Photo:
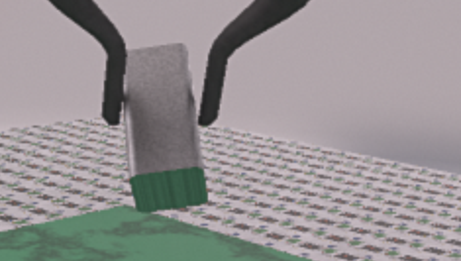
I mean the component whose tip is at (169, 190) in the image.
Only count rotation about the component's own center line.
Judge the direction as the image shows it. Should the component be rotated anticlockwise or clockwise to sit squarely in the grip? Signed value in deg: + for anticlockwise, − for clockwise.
-14
